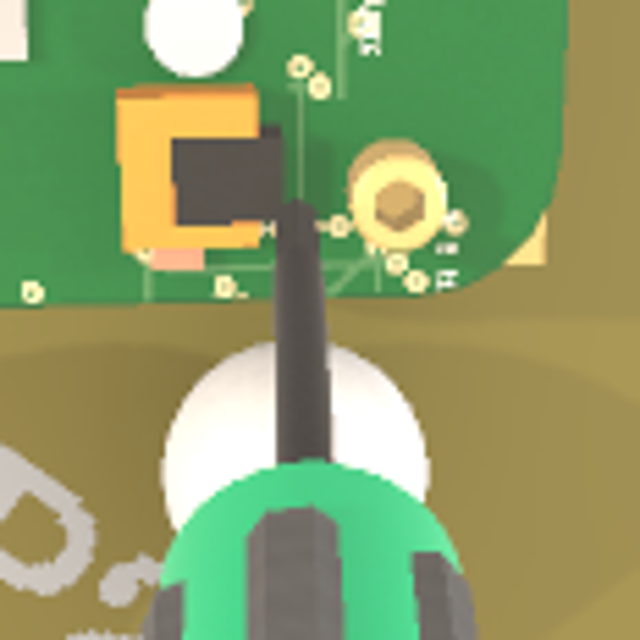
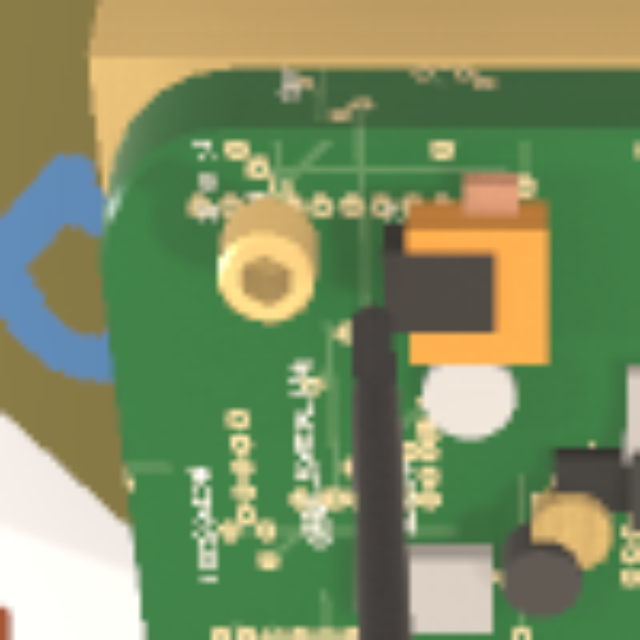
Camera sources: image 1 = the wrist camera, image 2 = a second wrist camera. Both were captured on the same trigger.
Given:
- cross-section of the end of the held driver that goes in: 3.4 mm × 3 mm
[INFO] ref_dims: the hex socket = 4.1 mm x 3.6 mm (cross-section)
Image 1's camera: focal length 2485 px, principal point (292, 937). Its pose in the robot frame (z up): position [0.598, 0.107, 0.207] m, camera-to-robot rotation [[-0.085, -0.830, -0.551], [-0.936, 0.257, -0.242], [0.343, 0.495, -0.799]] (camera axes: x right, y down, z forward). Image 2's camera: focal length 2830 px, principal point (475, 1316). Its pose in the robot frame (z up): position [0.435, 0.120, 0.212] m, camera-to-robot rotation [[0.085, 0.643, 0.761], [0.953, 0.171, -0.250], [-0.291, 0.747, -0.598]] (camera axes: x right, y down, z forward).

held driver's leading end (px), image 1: (296, 220)
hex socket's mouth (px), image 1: (399, 205)
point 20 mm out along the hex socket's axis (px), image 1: (430, 289)
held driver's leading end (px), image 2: (372, 323)
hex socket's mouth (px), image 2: (265, 281)
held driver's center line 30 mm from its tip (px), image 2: (382, 561)
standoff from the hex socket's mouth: 5 mm
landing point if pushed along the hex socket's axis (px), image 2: (375, 287)
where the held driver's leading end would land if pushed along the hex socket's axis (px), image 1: (292, 202)
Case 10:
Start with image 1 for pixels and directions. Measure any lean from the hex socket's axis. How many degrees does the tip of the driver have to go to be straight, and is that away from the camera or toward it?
2.0°, away from the camera
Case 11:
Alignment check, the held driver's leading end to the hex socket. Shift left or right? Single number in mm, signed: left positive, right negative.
-7
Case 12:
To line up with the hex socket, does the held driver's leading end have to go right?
yes
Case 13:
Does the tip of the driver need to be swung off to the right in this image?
No.
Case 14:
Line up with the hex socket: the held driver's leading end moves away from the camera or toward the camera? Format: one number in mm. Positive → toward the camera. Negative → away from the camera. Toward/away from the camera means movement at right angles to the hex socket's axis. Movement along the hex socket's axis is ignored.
-3
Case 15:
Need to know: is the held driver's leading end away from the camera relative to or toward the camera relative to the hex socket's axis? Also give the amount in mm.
toward, 3 mm
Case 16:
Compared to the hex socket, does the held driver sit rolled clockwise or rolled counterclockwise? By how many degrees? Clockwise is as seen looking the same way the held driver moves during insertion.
Hard to tell from this view: probably between 22.0 degrees clockwise and 7.0 degrees counterclockwise. I'd look again from closer, or from another side.
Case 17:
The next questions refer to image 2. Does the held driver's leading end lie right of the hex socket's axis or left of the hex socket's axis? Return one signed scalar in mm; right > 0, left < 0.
8
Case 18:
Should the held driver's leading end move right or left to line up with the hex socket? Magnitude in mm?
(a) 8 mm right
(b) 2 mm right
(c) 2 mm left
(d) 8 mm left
d
